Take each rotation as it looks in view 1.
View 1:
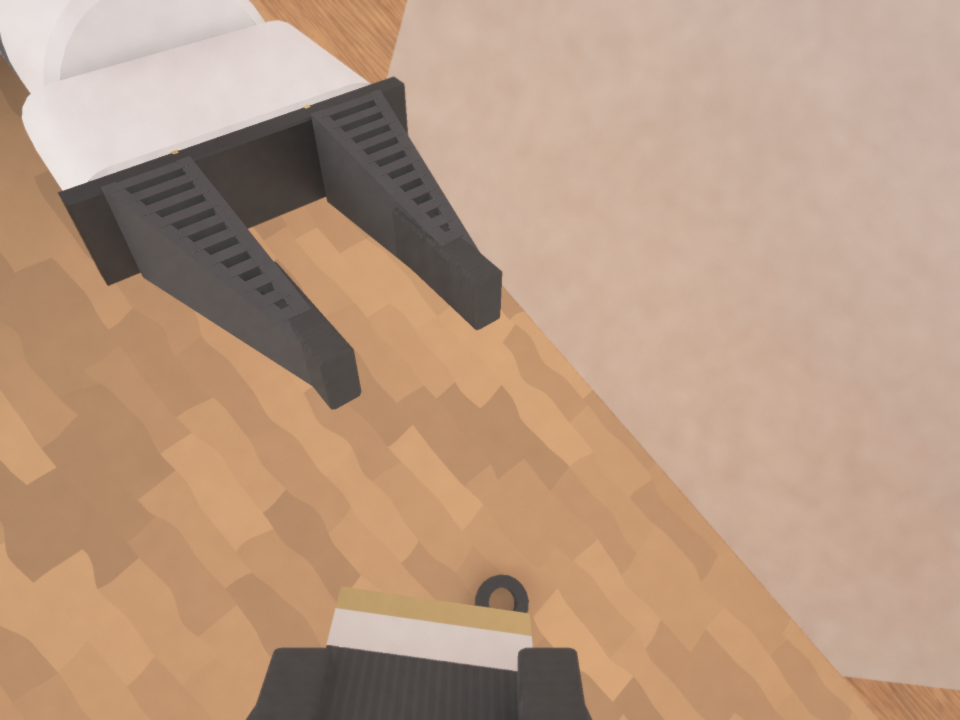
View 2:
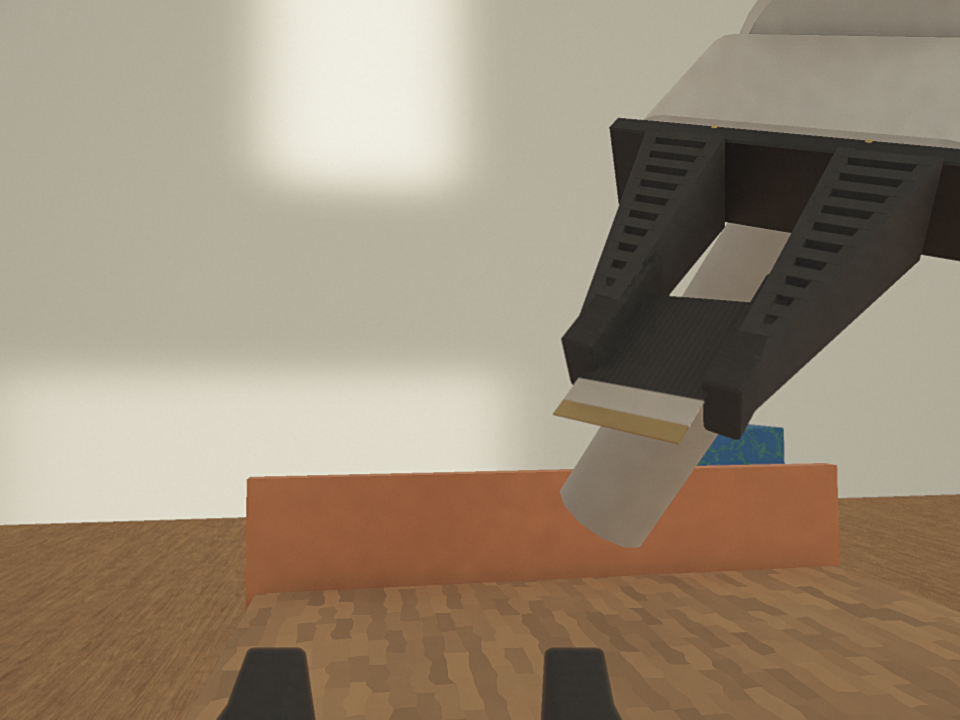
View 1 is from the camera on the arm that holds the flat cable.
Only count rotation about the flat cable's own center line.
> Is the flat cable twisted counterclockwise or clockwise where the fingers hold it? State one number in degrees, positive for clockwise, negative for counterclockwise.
11
